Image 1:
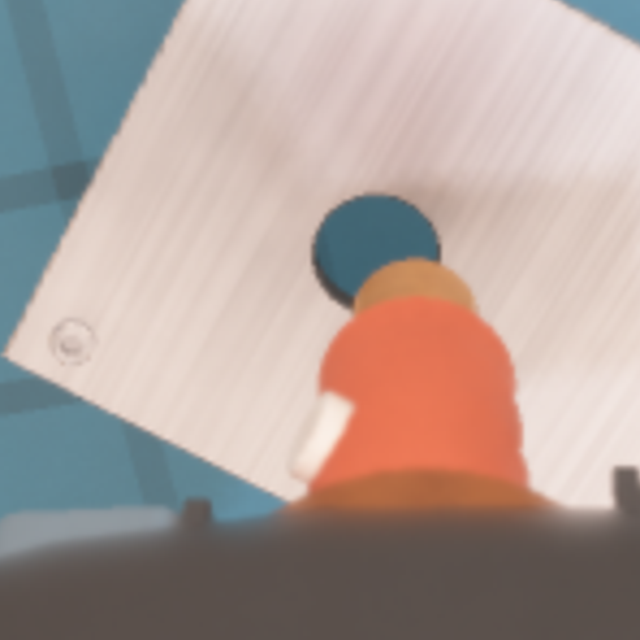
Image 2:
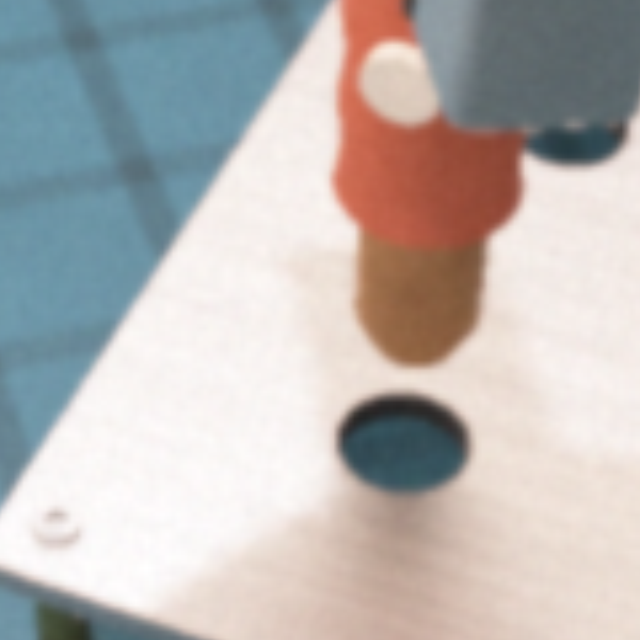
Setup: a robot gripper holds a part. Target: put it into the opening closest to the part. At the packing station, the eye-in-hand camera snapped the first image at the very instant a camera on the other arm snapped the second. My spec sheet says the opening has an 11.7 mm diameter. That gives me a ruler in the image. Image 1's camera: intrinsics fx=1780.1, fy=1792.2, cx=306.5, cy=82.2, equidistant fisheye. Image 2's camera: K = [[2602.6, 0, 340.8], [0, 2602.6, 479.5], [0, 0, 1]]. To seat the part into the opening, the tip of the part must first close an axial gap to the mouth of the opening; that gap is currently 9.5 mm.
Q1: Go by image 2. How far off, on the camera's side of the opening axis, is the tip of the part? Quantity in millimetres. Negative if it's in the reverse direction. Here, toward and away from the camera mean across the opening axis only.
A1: -3.7
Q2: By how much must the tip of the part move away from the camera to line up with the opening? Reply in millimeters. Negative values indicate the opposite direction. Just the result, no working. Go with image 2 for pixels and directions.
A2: -3.7
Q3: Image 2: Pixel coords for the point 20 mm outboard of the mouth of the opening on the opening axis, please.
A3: [417, 280]
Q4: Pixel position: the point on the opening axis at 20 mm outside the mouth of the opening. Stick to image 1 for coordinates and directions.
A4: [372, 340]
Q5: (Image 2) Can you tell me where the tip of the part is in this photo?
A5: [414, 337]
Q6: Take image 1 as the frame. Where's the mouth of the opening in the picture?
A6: [376, 255]
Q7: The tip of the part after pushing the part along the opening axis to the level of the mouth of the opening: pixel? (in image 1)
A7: [414, 265]
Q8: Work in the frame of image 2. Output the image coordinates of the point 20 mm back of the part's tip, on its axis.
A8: [429, 164]
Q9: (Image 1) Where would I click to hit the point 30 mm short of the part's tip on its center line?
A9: [418, 457]
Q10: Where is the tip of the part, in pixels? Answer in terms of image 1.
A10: [414, 303]
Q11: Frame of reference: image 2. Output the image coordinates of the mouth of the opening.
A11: [403, 442]
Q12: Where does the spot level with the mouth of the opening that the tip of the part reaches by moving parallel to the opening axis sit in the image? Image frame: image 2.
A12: [408, 411]
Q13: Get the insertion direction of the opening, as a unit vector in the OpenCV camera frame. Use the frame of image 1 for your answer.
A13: [0.05, -0.26, 0.96]
